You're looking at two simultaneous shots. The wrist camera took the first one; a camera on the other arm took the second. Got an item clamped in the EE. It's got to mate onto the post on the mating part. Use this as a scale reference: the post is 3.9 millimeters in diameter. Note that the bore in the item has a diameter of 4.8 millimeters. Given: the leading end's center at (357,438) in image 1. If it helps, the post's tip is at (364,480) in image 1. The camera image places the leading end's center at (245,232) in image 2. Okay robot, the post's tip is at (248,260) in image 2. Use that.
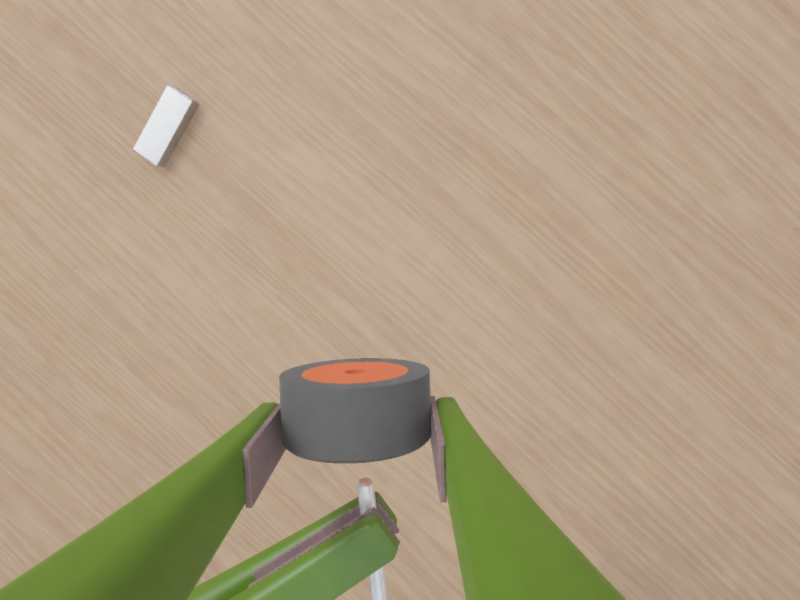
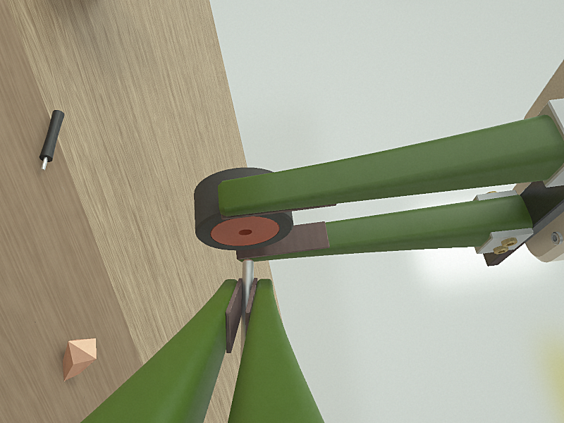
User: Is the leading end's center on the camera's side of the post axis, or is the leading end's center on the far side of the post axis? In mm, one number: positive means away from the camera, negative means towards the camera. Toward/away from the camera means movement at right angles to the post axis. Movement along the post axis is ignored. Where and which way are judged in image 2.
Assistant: -0.4
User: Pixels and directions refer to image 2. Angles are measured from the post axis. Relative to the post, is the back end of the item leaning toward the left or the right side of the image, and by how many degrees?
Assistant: Toward the left side, 6 degrees
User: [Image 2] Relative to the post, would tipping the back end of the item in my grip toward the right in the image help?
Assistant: Yes
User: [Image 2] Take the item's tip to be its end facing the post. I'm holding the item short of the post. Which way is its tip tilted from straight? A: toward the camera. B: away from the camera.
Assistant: A
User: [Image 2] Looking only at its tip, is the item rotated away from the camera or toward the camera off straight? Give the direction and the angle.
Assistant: Toward the camera, 5°
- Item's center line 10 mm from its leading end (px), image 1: (355,396)
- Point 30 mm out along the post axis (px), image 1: (348,357)
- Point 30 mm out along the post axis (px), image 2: (249,181)
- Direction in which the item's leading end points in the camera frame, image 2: [0.12, 0.88, -0.45]
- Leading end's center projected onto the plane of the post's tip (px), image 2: (244,259)
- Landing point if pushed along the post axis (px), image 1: (362,478)
